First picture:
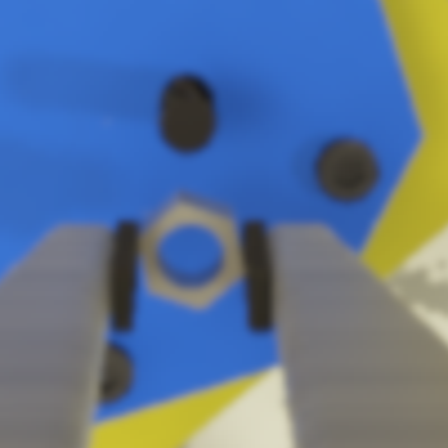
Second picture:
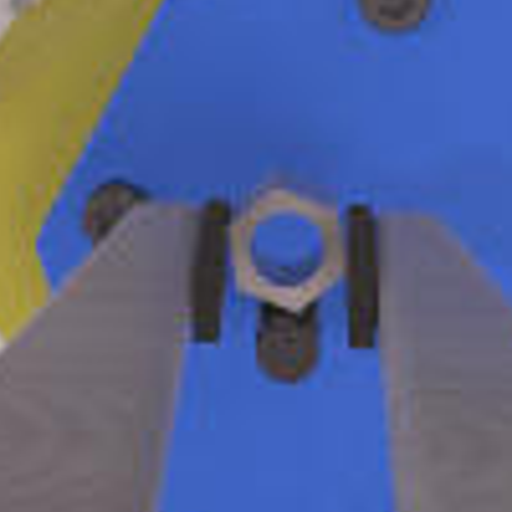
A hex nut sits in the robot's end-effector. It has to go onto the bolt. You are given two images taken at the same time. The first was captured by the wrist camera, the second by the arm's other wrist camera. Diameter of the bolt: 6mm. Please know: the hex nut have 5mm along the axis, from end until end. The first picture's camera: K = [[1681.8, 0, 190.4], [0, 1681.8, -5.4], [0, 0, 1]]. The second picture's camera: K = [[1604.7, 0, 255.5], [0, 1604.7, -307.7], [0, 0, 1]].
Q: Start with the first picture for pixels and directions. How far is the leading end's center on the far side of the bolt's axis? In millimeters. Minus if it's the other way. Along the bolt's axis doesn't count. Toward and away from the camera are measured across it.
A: 11.7
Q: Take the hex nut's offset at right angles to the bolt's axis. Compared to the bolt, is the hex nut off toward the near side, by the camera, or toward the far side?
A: Toward the far side, 11.7 mm.
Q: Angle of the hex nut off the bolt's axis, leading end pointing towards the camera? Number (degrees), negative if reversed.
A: 0.0
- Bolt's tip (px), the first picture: (187, 126)
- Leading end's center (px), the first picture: (190, 240)
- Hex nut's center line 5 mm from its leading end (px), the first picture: (190, 256)
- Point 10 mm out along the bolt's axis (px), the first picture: (187, 152)
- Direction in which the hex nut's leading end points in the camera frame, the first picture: [0.00, -0.16, 0.99]
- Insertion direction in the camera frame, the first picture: [0.00, -0.16, 0.99]
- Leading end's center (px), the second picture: (287, 227)
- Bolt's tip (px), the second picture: (287, 353)
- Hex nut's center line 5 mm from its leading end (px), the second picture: (287, 249)
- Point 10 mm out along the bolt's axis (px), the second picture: (286, 409)
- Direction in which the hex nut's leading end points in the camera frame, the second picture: [0.03, -0.05, 1.00]
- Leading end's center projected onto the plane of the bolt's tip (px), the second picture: (287, 226)
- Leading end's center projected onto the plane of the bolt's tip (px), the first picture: (190, 240)
